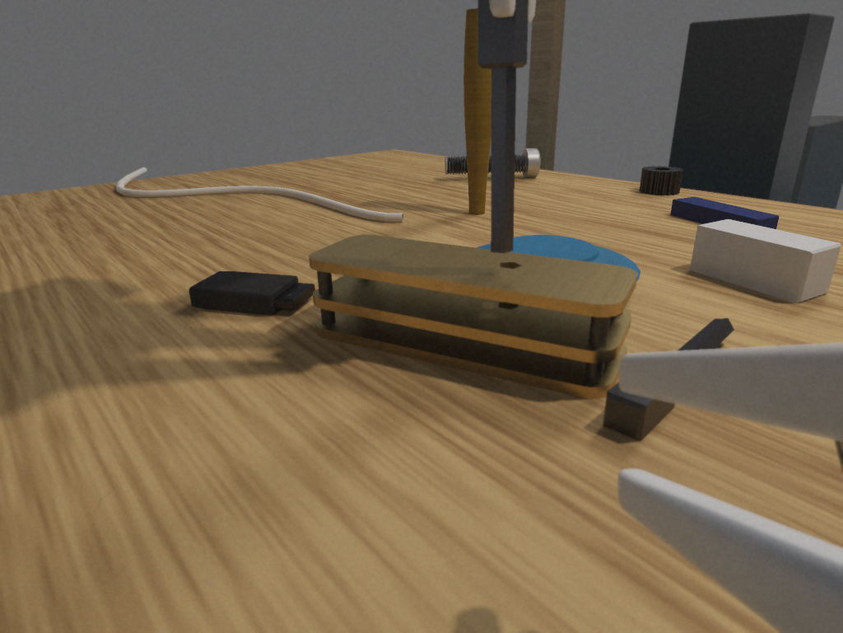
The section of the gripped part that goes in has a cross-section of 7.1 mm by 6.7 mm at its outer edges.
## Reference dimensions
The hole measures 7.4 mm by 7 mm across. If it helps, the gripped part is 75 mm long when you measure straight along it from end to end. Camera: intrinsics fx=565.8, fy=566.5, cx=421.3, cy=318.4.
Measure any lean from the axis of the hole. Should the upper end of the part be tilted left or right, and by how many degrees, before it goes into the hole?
Right, 2 degrees
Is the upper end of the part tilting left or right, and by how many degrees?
Left, 2 degrees
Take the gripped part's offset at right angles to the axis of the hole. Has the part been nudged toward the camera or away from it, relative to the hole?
Toward it
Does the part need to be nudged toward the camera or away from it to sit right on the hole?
Away from it
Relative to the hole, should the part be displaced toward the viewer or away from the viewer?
Away from the viewer
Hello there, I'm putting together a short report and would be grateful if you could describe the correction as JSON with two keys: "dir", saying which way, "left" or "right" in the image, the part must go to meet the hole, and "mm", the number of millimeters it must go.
{"dir": "right", "mm": 3.0}
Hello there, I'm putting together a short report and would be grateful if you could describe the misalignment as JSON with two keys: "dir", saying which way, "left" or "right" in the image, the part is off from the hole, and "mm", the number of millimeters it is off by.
{"dir": "left", "mm": 3.0}
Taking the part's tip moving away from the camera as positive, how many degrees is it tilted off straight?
-3°
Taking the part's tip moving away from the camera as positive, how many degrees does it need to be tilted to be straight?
3°
